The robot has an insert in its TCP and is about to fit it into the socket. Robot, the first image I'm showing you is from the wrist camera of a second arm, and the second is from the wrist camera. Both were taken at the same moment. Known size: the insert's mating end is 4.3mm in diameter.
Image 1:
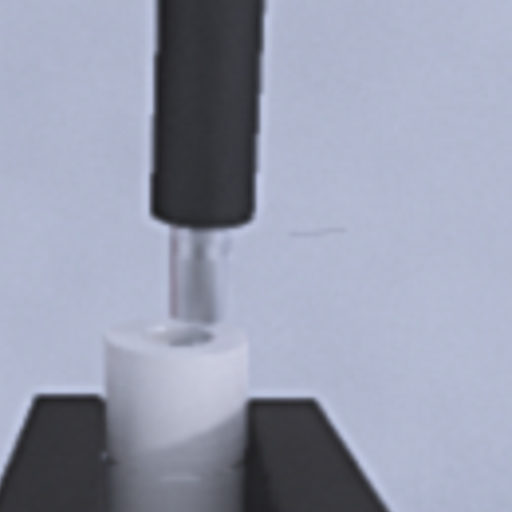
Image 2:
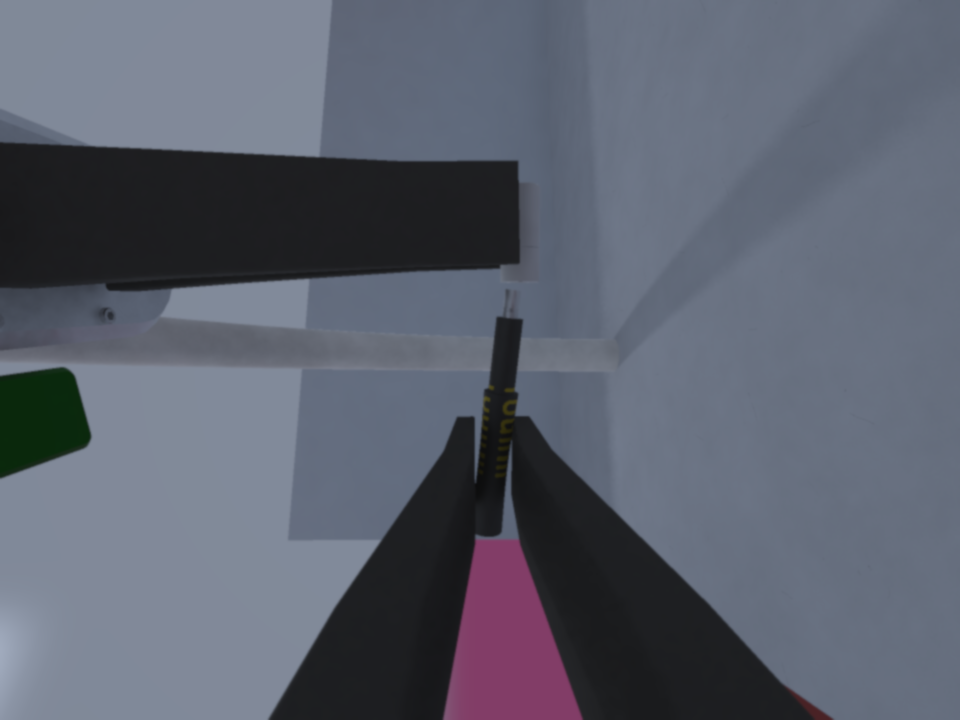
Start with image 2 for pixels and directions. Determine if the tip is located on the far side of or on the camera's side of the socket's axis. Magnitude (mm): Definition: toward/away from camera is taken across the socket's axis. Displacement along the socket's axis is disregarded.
1.2 mm to the far side

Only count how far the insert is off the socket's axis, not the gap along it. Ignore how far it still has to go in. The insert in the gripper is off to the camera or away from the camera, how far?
Away from the camera, 1.2 mm.

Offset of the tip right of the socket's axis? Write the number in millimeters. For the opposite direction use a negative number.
-1.7

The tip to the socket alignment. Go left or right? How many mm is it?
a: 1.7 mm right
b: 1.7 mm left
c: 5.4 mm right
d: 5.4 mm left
a

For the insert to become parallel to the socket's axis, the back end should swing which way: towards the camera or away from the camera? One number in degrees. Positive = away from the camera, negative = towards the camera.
0

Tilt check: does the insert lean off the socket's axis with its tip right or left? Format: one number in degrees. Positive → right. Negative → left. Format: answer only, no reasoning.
6

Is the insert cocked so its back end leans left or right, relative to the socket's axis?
Left
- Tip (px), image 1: (198, 314)
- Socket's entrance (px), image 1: (177, 335)
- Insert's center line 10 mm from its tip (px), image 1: (203, 176)
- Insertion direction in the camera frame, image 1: [-0.02, 0.98, 0.18]
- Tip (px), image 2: (513, 289)
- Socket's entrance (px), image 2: (519, 282)
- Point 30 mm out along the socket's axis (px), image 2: (518, 395)
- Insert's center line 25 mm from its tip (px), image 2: (502, 382)
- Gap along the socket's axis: 2.0 mm
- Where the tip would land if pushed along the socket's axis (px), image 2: (513, 282)
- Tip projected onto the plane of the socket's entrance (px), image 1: (197, 342)

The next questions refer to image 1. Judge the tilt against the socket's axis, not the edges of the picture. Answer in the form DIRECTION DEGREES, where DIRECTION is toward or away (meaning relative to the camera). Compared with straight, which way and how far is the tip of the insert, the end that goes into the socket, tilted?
away 6
